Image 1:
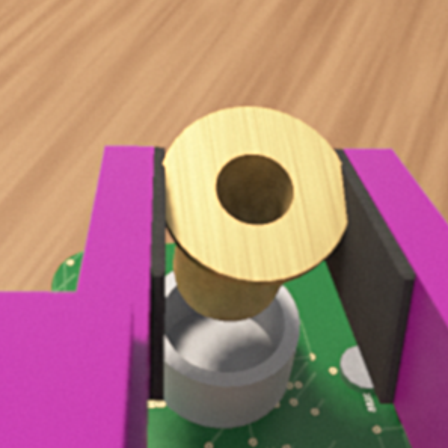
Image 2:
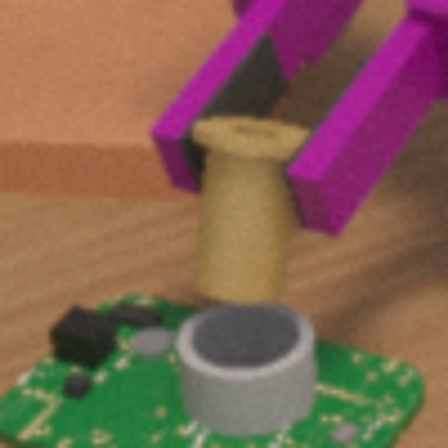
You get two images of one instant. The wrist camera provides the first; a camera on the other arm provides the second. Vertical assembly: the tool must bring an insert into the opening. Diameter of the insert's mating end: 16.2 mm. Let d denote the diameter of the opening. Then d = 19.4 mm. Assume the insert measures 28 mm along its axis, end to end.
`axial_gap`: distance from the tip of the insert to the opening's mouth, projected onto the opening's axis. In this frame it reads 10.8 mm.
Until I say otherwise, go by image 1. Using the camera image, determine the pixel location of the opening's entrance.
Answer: [223, 317]
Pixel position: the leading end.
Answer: [227, 268]
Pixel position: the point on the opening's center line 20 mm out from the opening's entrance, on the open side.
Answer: [232, 232]
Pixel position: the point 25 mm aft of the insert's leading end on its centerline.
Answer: [251, 199]
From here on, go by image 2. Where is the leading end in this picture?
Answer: [237, 289]
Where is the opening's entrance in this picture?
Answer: [245, 337]
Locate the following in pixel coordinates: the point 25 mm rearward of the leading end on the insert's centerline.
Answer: [255, 148]
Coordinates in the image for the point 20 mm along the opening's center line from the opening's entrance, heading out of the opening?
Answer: [237, 241]
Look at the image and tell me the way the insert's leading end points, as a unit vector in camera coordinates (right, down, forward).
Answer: [-0.13, 0.98, 0.14]
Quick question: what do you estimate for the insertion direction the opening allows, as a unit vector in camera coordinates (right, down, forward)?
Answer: [0.05, 0.90, 0.43]
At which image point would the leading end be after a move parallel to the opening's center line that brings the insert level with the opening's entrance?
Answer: [241, 341]
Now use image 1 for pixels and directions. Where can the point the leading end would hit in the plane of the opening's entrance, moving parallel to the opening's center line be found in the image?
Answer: [222, 311]
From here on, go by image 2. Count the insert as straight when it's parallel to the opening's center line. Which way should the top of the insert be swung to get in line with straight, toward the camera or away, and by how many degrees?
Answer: Toward the camera, 16.9°
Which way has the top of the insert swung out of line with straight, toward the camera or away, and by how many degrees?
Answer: Away from the camera, 16.9°
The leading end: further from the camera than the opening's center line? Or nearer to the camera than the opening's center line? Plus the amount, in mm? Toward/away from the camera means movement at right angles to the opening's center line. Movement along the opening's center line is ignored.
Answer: Nearer, 1 mm
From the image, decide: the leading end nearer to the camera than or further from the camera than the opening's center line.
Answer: Nearer
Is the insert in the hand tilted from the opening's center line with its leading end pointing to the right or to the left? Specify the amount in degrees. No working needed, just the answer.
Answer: Left, 11.3°
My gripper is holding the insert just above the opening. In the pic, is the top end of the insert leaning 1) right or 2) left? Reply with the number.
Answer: 1
